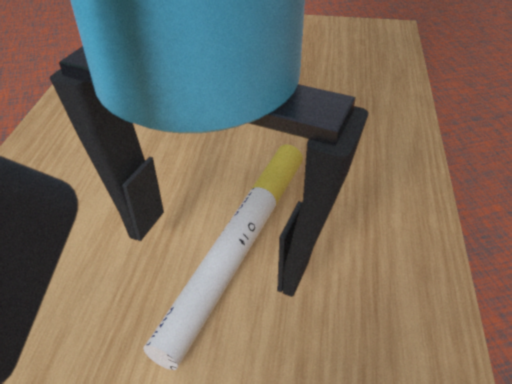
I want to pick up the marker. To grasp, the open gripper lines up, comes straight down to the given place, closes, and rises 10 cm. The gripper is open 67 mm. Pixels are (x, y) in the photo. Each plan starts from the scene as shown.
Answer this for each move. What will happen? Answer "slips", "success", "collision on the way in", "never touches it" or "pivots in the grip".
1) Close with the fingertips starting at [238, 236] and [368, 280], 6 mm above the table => collision on the way in
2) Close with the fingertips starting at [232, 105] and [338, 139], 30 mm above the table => never touches it
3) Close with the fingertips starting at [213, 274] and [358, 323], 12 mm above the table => collision on the way in
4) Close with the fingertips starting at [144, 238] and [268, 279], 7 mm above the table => success
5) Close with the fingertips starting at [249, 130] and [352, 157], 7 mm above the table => never touches it
